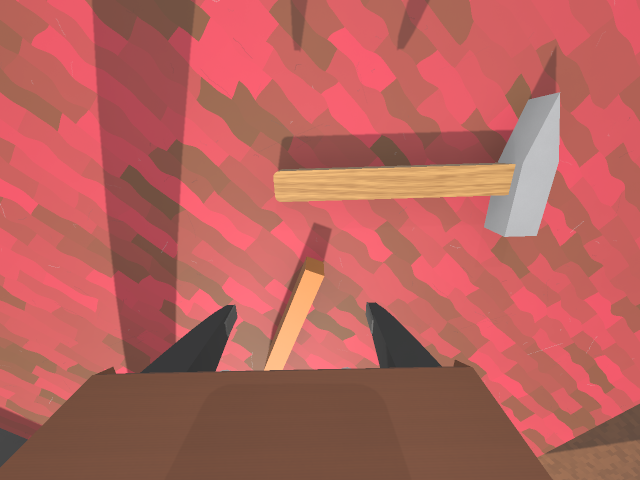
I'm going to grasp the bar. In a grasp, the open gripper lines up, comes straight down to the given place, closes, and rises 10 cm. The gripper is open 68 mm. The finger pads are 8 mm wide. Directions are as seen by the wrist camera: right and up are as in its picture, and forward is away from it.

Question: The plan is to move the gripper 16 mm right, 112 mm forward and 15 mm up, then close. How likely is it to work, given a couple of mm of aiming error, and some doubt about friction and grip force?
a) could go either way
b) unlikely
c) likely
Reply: a

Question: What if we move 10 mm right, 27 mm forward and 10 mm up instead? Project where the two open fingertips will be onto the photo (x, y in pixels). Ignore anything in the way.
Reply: (266, 283) and (373, 281)

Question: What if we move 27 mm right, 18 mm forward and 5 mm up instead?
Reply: (292, 294) and (405, 292)

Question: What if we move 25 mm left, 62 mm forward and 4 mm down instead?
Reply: (231, 292) and (319, 290)

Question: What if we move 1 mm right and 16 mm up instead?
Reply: (238, 281) and (367, 278)
